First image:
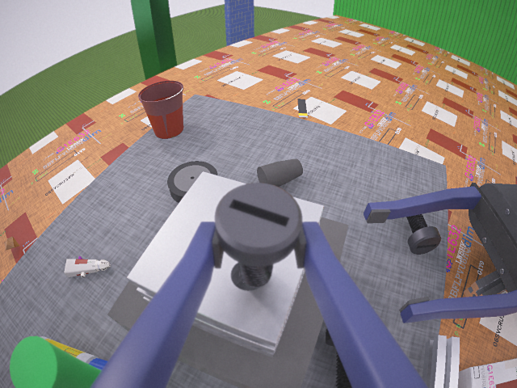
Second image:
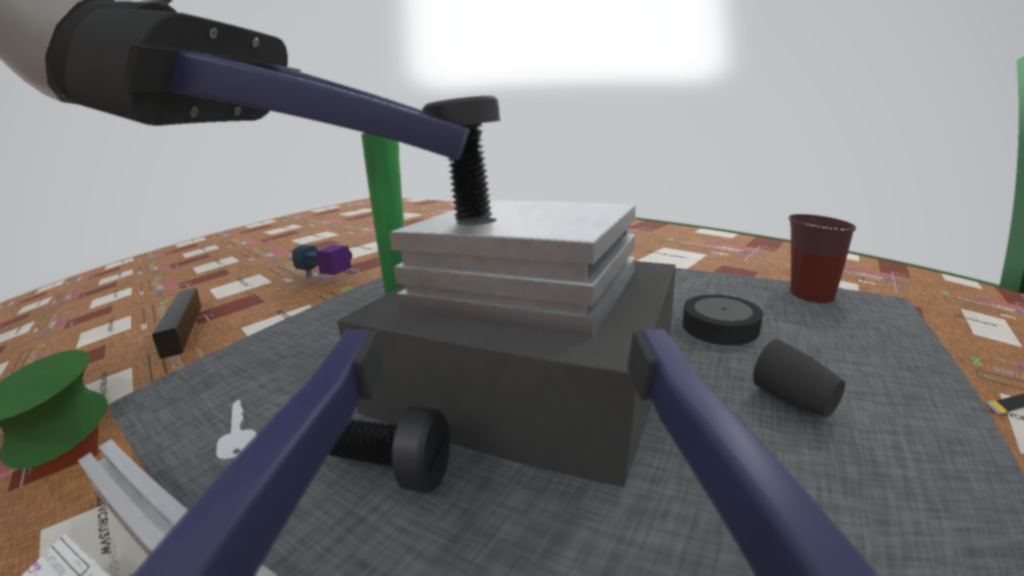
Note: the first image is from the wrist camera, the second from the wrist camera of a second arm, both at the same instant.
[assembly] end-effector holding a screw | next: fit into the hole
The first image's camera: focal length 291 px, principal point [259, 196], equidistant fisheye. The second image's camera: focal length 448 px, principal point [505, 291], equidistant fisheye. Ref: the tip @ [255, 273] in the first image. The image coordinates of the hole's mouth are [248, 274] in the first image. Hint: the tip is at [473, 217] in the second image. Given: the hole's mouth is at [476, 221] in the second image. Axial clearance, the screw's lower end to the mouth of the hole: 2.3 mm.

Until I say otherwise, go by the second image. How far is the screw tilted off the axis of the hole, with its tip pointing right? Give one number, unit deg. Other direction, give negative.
3

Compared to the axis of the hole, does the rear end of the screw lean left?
Yes

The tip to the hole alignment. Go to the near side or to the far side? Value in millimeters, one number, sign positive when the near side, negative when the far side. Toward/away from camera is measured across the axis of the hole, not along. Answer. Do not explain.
-3.2

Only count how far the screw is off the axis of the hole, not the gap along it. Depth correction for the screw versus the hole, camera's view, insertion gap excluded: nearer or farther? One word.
farther

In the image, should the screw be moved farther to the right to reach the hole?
Yes

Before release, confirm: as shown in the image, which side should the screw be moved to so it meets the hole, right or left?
Right
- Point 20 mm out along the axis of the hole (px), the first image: [247, 253]
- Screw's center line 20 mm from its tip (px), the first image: [256, 253]
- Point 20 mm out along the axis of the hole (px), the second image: [473, 174]
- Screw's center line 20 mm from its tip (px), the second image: [467, 169]
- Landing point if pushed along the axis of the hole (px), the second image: [474, 222]
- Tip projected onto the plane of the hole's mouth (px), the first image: [255, 275]
